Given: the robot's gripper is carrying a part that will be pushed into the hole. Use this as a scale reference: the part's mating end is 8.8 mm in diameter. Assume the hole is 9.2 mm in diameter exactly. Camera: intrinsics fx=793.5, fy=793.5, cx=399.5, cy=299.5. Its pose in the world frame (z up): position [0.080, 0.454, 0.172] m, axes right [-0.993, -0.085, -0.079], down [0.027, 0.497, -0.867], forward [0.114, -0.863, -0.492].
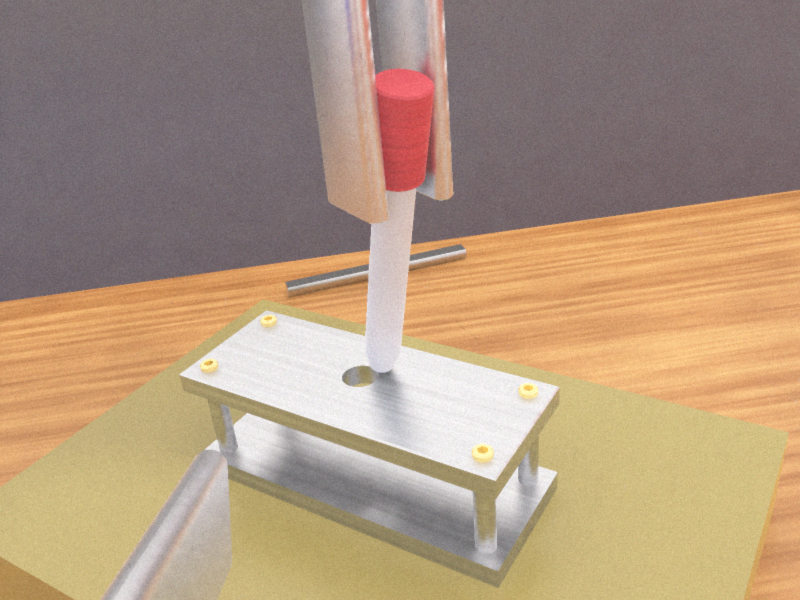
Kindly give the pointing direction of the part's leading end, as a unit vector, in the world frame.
[0.16, -0.21, -0.97]
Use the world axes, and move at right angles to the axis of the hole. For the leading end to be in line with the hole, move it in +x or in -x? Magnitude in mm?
+x, 5.1 mm
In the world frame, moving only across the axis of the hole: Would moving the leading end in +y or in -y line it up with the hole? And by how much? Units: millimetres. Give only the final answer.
+y, 3.1 mm
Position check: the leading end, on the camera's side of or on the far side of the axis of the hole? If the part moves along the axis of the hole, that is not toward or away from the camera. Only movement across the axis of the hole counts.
Far side
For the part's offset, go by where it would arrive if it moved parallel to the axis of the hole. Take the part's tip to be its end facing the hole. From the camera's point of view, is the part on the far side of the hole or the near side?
The far side
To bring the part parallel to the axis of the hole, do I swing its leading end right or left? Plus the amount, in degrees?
Right, 7°
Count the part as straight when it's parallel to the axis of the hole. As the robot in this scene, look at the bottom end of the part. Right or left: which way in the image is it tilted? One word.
left
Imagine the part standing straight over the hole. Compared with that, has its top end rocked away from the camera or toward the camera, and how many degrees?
Toward the camera, 13 degrees.
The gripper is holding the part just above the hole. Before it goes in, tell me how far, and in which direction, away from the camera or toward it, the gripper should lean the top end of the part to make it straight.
13 degrees, away from the camera
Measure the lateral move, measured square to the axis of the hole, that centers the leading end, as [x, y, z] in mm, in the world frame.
[5.1, 3.1, 0.0]
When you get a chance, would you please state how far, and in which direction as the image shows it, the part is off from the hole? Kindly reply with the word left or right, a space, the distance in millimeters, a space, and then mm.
right 5.6 mm
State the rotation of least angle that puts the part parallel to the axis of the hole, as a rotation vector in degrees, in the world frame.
[12, 9, 0]
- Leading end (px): [381, 363]
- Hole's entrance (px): [360, 376]
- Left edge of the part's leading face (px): [369, 364]
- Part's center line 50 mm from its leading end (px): [394, 197]
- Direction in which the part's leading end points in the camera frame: [-0.07, 0.74, 0.67]
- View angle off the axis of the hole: 55°
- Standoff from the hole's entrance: 1.5 mm
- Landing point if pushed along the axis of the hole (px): [382, 368]
